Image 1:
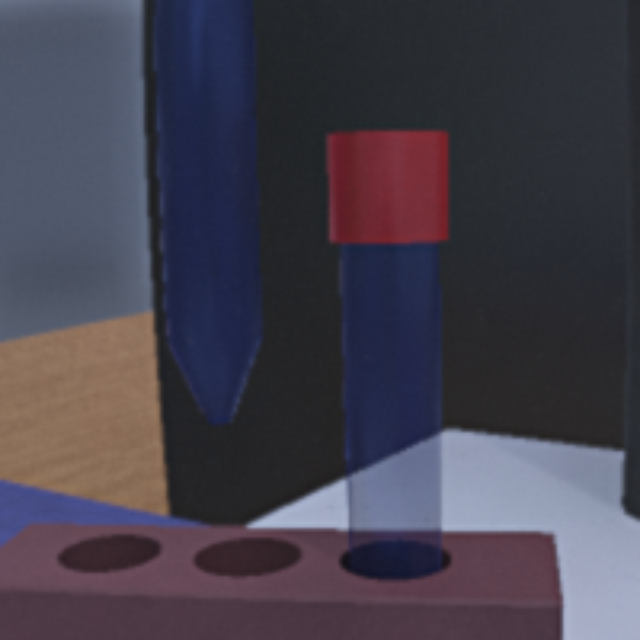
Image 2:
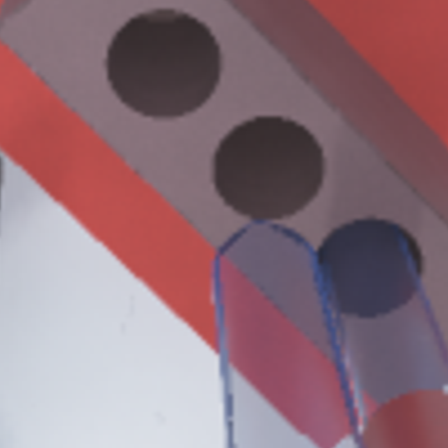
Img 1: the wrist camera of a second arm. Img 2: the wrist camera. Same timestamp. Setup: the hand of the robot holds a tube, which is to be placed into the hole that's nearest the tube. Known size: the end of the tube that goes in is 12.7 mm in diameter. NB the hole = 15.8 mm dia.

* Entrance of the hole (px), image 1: (247, 556)
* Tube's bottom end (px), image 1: (219, 420)
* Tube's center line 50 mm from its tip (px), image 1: (204, 47)
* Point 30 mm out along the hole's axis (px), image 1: (234, 347)
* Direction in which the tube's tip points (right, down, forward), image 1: [0.01, 0.95, 0.32]
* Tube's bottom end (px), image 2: (258, 230)
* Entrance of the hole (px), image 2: (268, 169)
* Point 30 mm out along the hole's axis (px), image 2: (288, 268)
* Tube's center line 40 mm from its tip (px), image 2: (288, 407)
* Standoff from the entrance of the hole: 20.2 mm
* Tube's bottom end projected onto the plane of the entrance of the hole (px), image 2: (247, 167)
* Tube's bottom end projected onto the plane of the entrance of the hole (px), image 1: (229, 560)

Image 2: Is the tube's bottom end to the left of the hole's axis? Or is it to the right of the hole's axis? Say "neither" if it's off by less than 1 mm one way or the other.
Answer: Left

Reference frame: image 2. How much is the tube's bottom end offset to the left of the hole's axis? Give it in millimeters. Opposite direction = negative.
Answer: 2.8

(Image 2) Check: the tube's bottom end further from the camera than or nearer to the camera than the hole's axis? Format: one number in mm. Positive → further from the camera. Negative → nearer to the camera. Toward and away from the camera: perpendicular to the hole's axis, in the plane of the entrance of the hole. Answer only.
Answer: -0.8

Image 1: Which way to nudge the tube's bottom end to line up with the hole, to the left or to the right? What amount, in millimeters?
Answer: Right, 2.6 mm
